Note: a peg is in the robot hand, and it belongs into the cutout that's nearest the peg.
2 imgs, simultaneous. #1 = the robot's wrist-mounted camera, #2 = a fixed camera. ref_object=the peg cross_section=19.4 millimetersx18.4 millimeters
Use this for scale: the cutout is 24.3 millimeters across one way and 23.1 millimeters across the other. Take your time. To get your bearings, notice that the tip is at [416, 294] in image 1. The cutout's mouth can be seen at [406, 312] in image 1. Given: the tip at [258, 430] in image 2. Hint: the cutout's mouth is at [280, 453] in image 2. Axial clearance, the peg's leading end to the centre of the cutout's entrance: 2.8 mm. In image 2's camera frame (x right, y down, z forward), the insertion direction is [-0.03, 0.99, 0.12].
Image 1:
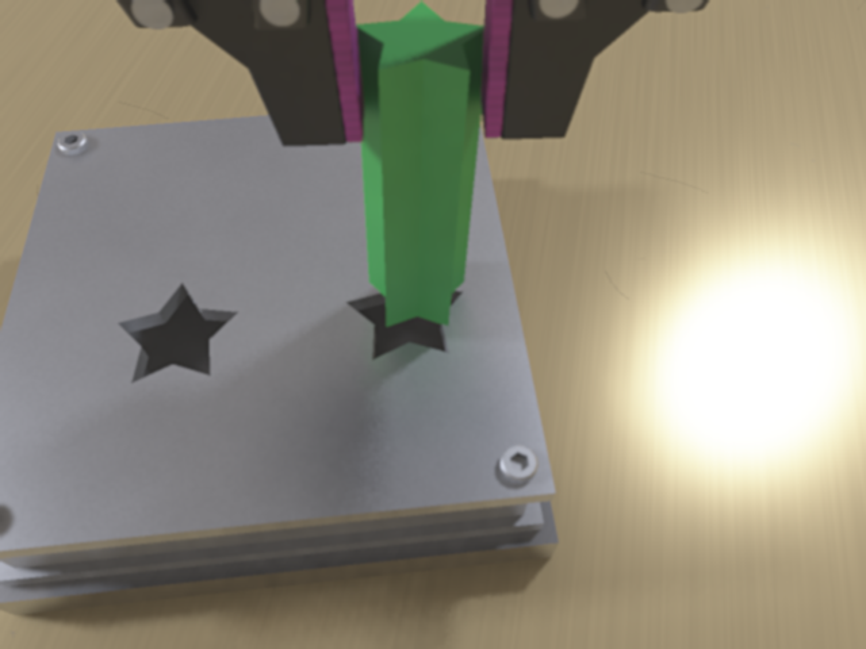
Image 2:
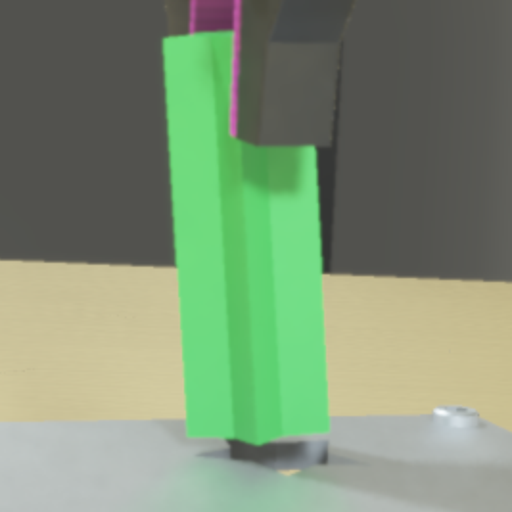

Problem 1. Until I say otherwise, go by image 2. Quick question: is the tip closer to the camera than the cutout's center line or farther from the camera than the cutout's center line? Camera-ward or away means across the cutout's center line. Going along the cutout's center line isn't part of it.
farther
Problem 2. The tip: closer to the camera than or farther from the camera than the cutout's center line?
farther
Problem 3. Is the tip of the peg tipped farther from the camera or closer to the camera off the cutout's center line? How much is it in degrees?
closer, 0.9°
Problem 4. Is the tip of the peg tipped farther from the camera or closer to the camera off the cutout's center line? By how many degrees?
closer, 0.9°
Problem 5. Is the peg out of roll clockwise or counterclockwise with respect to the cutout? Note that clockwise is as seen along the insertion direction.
clockwise
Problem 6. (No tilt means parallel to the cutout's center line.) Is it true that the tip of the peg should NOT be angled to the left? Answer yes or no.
no
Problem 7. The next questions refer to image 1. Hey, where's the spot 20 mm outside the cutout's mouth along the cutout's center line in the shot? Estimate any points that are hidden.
[401, 250]
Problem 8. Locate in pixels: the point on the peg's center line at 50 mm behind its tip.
[422, 70]
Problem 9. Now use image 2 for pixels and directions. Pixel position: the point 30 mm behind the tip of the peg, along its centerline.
[246, 215]
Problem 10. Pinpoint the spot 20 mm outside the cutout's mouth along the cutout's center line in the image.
[287, 311]
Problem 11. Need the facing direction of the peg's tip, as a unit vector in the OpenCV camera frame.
[0.07, 0.99, 0.09]
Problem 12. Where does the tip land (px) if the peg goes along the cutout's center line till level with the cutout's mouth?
[257, 450]
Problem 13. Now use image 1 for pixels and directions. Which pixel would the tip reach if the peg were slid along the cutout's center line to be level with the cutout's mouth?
[417, 301]
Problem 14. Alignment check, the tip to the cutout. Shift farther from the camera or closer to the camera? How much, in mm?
closer, 2 mm
